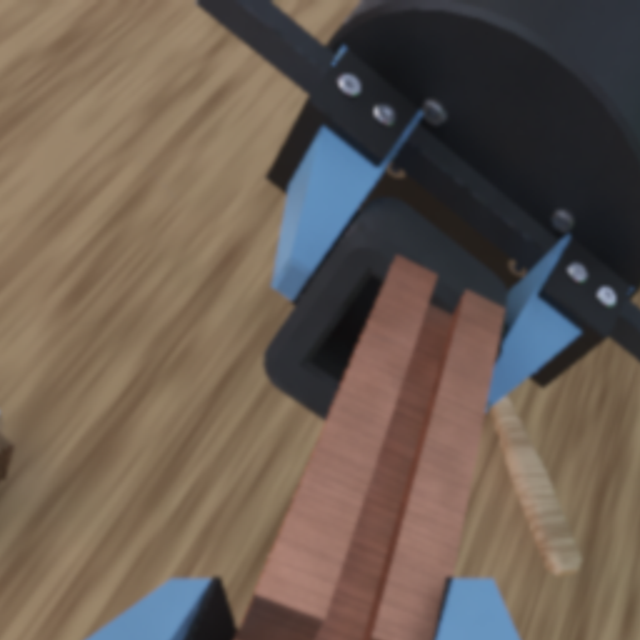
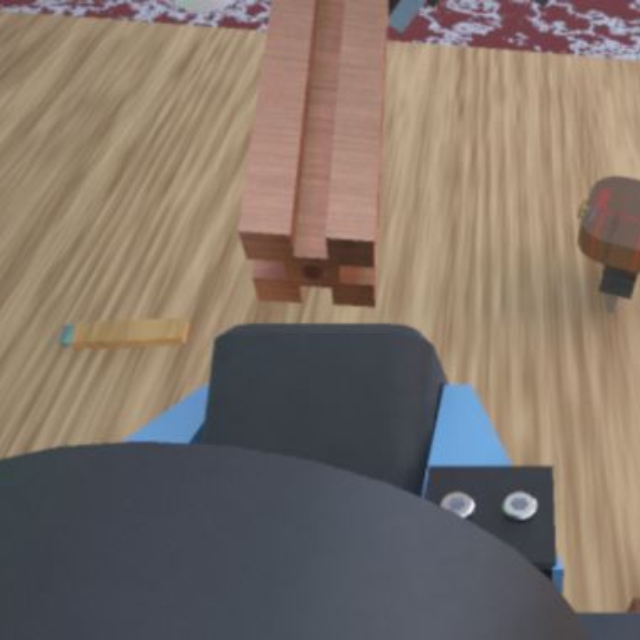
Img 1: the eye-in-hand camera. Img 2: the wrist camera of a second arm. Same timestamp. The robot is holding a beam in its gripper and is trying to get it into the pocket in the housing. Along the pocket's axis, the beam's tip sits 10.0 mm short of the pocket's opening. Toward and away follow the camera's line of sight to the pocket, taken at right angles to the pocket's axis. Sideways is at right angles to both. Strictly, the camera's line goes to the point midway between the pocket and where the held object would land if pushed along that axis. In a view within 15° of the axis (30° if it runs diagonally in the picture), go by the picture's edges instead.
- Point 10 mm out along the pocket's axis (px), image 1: (380, 374)
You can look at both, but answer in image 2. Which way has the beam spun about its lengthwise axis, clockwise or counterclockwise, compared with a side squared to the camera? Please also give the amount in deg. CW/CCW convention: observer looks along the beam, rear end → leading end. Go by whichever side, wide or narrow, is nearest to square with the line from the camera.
Clockwise, 7°
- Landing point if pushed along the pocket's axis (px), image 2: (308, 329)
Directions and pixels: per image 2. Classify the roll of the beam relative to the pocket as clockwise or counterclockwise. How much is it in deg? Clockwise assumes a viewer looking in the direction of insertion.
Counterclockwise, 11°
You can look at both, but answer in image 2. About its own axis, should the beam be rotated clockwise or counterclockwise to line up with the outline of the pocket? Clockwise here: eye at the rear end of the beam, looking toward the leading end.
Clockwise
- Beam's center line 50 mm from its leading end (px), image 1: (378, 491)
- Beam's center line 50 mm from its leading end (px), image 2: (332, 55)
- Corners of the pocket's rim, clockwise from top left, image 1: (370, 276), (466, 348), (402, 429), (308, 364)
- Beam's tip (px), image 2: (313, 272)
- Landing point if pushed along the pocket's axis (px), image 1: (434, 312)
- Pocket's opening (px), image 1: (387, 356)
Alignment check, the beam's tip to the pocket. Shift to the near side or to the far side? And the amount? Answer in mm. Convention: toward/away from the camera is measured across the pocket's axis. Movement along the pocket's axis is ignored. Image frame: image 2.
Far side, 11.1 mm
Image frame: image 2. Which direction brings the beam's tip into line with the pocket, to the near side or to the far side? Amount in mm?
Far side, 11.1 mm
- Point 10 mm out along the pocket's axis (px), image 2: (344, 301)
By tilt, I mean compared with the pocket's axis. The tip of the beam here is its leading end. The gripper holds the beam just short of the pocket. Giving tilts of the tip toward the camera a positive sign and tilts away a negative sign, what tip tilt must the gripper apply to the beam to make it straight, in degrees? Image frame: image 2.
-9°
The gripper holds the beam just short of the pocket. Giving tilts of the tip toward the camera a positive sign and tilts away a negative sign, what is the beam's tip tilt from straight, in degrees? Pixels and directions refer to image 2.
+9°
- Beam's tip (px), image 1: (429, 329)
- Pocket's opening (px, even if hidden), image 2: (340, 353)
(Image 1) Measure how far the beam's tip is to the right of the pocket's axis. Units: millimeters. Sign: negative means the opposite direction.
5.4
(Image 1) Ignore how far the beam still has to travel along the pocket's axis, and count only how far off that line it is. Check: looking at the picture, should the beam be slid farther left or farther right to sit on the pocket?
Farther left
